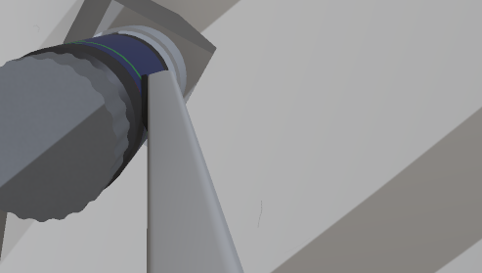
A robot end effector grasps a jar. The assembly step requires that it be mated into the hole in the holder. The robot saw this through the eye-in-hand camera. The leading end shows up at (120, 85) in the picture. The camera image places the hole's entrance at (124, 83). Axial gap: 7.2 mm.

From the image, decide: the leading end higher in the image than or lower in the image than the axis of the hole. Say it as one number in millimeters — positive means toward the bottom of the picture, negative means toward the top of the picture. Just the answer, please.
-0.4
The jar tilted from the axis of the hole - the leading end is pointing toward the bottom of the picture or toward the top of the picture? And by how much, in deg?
0 degrees
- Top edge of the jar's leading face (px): (120, 39)
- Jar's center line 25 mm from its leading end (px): (101, 97)
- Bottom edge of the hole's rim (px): (124, 135)
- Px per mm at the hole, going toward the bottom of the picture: 3.0
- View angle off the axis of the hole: 14 degrees
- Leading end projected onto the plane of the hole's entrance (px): (124, 82)
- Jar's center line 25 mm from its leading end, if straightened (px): (101, 97)
